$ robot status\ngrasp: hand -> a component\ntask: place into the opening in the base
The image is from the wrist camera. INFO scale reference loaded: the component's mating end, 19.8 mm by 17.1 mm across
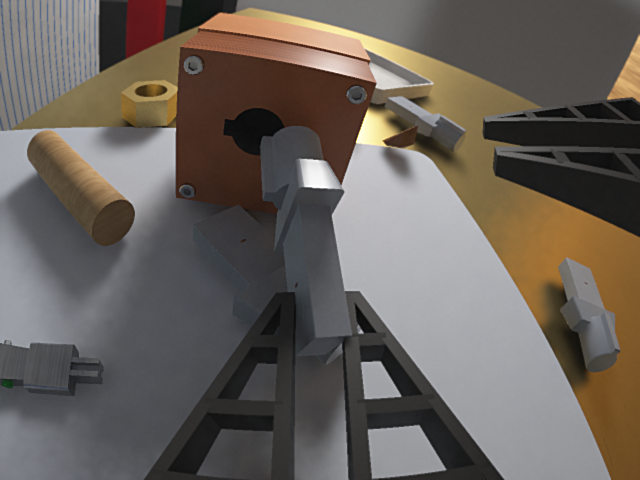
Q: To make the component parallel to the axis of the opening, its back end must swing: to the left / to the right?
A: Left
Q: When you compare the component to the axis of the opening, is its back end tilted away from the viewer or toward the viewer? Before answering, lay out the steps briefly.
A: Tip at [294, 143]
50 mm back along its center line: [312, 283]
If it were straight, that would be at [286, 250]
The difference has a component of 36.7 px away from the viewer
At about 2.72 px/mm, that's 36.7 / 2.72 = 13.5 mm
Its back end leans asin(13.5 / 50) = 16° that way, so its tip points toward the viewer
=> Away
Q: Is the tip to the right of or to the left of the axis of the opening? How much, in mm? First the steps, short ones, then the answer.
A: Tip at [294, 143], opening at [258, 132]
Gap along the axis ≈ 7.2 mm
Pushed straight in, it lands at [295, 133]
Its miss has a component of 36.8 px to the right
Scale that way ≈ 2.83 px/mm
Offset = 36.8 / 2.83 = 13.0 mm
=> Right, 13.0 mm
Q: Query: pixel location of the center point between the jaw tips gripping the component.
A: [317, 298]
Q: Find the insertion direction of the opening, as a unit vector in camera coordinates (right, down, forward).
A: [-0.02, -0.70, 0.72]
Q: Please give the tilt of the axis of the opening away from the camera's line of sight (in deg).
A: 28°
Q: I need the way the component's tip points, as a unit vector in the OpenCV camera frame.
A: [-0.13, -0.88, 0.47]
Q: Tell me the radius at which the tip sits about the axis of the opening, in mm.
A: 13.2 mm
